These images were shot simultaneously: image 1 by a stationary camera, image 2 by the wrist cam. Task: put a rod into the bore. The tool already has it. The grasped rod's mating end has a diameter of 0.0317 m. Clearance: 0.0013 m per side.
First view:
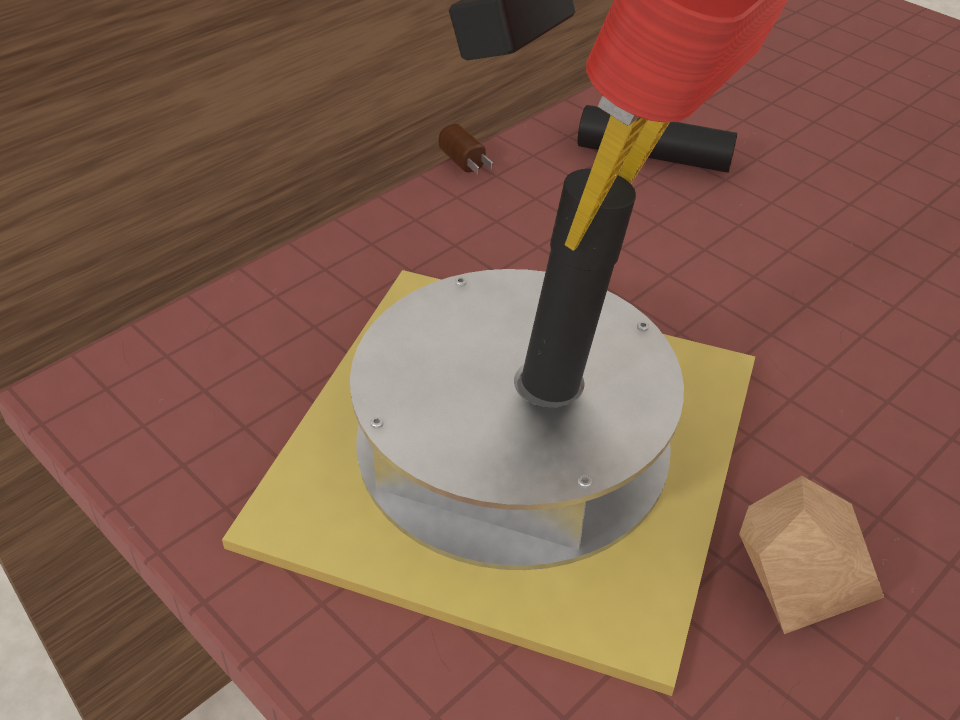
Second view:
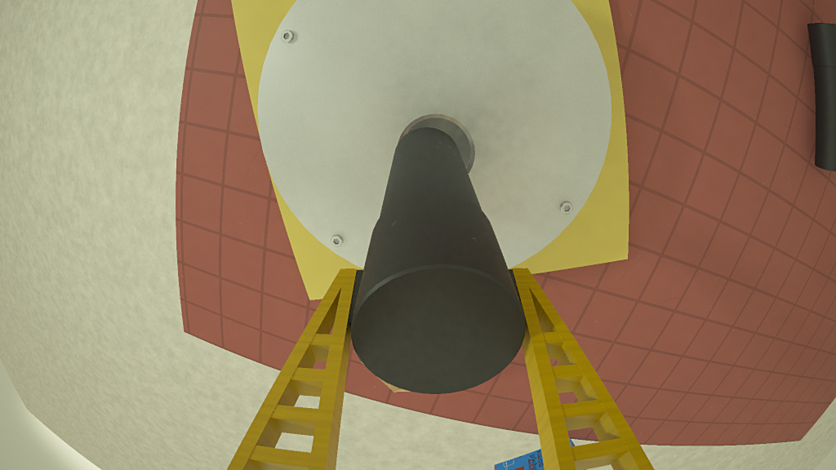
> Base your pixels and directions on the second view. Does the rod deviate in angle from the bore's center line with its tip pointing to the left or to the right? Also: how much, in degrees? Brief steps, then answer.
Tip at (426, 159)
50 mm back along its center line: (429, 198)
If it were straight, that would be at (415, 185)
The difference has a component of 13.9 px to the right
At about 2.82 px/mm, that's 13.9 / 2.82 = 4.9 mm
Its rear end leans asin(4.9 / 50) = 6° that way, so its tip points to the left
Final answer: left, 6°
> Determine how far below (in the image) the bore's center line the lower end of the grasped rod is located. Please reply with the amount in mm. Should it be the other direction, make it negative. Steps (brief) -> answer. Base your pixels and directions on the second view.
Tip at (426, 159), bore at (435, 152)
Gap along the axis ≈ 4.9 mm
Pushed straight in, it lands at (427, 157)
Its miss has a component of 5.0 px toward the bottom of the picture
Scale that way ≈ 2.0 px/mm
Offset = 5.0 / 2.0 = 2.5 mm
Final answer: +2.5
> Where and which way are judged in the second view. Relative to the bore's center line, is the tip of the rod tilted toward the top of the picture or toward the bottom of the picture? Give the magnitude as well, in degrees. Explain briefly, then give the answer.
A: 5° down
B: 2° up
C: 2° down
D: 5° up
Tip at (426, 159)
50 mm back along its center line: (429, 198)
If it were straight, that would be at (415, 185)
The difference has a component of 12.1 px toward the bottom of the picture
At about 2.72 px/mm, that's 12.1 / 2.72 = 4.4 mm
Its rear end leans asin(4.4 / 50) = 5° that way, so its tip points toward the top of the picture
Final answer: D
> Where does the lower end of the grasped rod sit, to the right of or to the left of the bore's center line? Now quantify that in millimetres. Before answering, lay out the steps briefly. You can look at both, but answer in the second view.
Tip at (426, 159), bore at (435, 152)
Gap along the axis ≈ 4.9 mm
Pushed straight in, it lands at (427, 157)
Its miss has a component of 8.0 px to the left
Scale that way ≈ 2.04 px/mm
Offset = 8.0 / 2.04 = 3.9 mm
Final answer: left, 3.9 mm
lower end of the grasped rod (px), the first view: (550, 381)
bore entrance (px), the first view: (549, 382)
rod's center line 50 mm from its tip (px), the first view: (569, 309)
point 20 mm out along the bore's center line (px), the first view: (551, 355)
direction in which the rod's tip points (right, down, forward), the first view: [-0.14, 0.74, 0.66]
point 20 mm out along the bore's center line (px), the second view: (433, 160)
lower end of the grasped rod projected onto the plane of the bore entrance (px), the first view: (549, 388)
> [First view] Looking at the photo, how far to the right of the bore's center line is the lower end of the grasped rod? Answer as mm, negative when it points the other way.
+0.7
